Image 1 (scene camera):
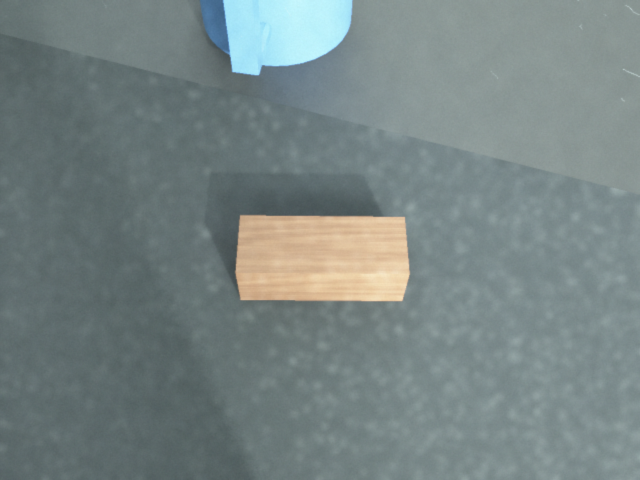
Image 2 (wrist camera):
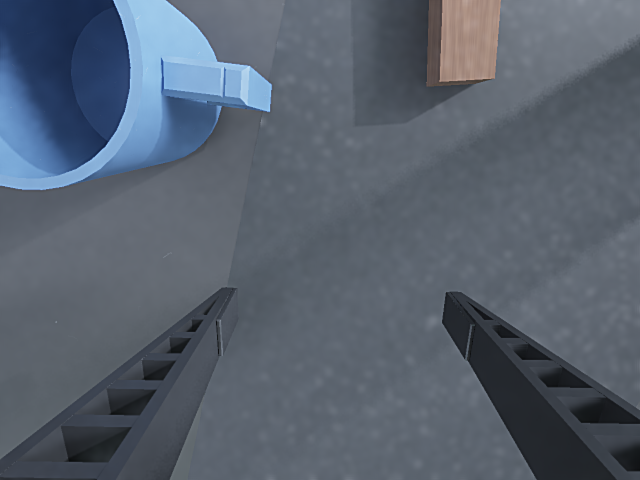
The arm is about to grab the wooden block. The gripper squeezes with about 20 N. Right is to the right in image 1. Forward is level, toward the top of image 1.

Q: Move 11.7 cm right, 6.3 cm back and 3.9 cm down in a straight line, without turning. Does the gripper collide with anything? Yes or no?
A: No
